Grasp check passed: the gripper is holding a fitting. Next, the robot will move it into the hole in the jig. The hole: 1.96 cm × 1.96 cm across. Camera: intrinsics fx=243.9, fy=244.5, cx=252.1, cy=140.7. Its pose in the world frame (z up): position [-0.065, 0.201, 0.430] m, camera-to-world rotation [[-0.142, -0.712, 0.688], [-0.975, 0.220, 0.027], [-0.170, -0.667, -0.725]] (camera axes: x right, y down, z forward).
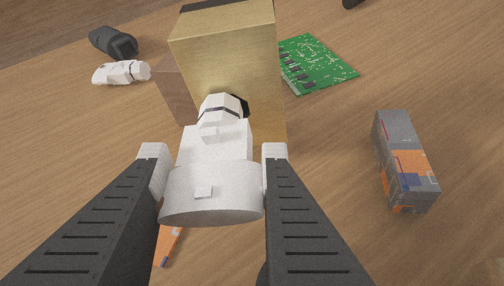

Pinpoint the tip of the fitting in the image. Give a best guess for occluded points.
(222,107)
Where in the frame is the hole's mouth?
(229,110)
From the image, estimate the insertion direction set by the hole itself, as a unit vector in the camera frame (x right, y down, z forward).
[0.00, -0.74, 0.68]
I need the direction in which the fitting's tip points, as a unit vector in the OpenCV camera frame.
[0.00, -0.77, 0.64]
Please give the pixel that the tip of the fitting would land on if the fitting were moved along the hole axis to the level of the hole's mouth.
(222,105)
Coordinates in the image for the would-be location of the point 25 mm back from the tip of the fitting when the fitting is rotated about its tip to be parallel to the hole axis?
(217,147)
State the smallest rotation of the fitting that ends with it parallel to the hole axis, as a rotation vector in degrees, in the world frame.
[0, 3, 1]
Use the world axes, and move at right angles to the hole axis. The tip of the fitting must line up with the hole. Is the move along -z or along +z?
-z
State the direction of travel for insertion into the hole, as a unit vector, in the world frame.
[0.99, -0.14, 0.00]
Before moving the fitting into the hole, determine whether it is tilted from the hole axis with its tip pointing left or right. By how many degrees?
0°
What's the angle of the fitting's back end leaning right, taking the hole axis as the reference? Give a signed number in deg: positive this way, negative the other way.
0
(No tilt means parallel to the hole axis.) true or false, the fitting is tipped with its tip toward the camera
true
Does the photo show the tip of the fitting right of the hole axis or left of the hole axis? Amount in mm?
3.5 mm left
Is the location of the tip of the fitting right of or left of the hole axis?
Left
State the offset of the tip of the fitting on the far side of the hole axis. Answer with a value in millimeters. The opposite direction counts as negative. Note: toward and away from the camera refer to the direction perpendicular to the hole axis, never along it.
-2.7
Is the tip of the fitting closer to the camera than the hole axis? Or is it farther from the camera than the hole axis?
Closer
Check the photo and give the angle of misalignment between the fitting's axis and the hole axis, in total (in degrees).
3
